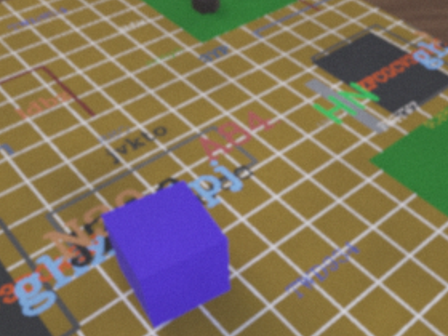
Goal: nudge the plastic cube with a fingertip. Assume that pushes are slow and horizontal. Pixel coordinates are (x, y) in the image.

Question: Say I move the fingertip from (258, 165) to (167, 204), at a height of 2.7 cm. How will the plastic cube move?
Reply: It slides, and turns counterclockwise by about 25° (seen from above).
